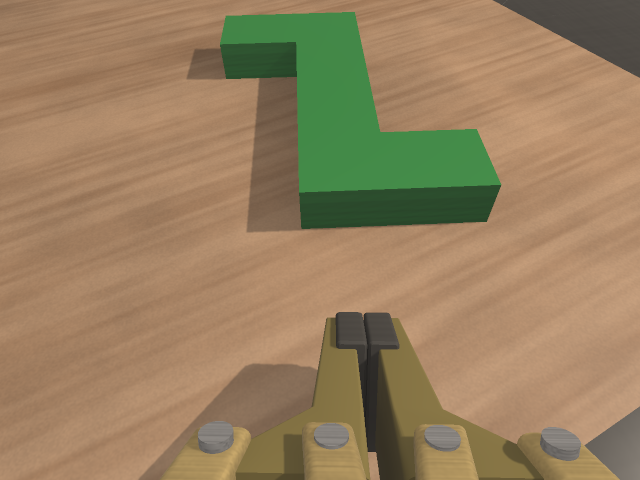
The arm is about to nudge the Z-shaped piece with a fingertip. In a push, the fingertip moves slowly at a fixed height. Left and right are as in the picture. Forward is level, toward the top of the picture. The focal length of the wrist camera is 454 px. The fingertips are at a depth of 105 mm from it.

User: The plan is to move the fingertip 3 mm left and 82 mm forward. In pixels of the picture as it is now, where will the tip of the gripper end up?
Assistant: [340, 141]

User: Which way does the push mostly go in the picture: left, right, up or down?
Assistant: up

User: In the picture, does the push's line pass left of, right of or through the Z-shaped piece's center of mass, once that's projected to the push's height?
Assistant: Through it

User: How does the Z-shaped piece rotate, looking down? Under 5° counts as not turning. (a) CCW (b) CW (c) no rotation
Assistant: c

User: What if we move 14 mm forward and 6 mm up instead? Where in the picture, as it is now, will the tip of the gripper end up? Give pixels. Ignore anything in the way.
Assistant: [359, 296]
